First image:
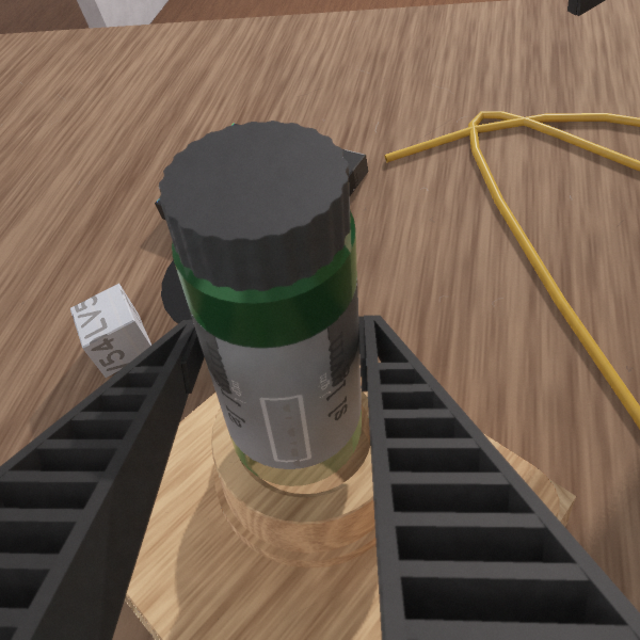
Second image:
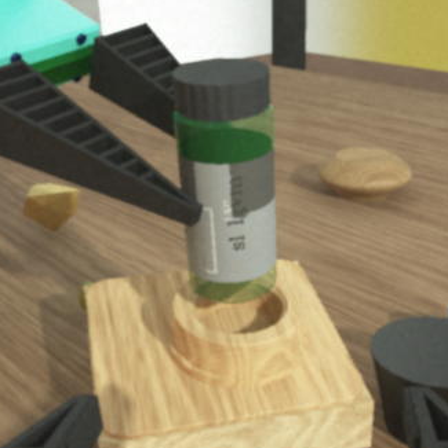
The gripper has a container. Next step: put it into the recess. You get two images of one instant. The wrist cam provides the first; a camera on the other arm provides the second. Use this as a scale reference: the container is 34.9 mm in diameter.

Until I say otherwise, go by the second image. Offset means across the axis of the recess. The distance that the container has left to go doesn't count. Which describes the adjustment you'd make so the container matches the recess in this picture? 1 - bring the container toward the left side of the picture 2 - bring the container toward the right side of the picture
2
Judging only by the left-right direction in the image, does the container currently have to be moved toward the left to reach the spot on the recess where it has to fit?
No
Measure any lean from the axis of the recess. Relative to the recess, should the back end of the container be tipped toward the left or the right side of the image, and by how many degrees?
Toward the right side, 3.3 degrees
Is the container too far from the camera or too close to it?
Too far from the camera, by 4 mm.
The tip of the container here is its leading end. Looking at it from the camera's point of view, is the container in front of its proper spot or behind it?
behind
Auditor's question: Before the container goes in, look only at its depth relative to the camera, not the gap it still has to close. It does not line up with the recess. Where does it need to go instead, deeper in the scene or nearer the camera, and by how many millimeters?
Nearer the camera, 4 mm
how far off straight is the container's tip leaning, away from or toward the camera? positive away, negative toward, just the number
-2.2°
